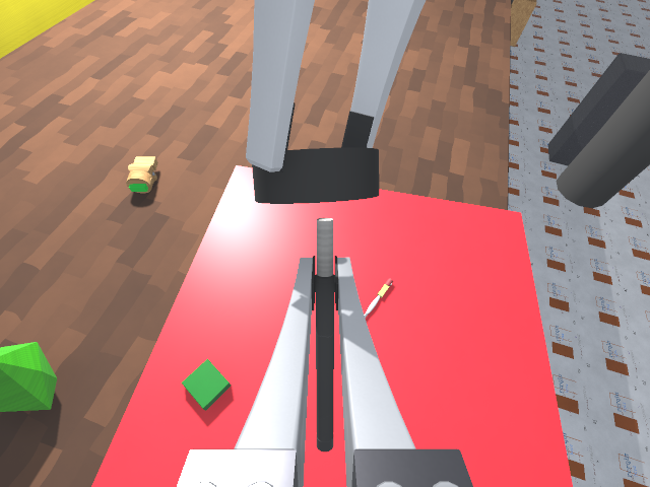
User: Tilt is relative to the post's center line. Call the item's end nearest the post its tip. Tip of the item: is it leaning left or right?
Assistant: Right.
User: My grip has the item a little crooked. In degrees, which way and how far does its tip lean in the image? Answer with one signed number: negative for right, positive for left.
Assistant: -3°
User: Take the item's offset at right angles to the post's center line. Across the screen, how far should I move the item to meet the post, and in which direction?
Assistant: 3.1 mm to the right
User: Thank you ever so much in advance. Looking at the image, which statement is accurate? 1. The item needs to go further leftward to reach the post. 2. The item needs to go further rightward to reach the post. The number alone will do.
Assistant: 2
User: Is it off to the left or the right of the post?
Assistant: left
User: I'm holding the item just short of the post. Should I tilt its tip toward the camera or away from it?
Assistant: Away from the camera.
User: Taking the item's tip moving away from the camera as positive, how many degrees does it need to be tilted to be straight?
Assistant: 4°
